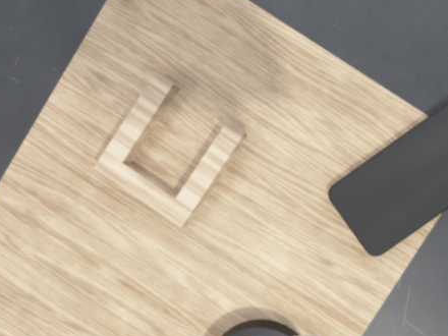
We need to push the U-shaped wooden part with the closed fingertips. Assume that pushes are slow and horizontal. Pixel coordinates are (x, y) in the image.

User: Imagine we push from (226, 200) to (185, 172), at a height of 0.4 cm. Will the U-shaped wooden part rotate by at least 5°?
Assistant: No
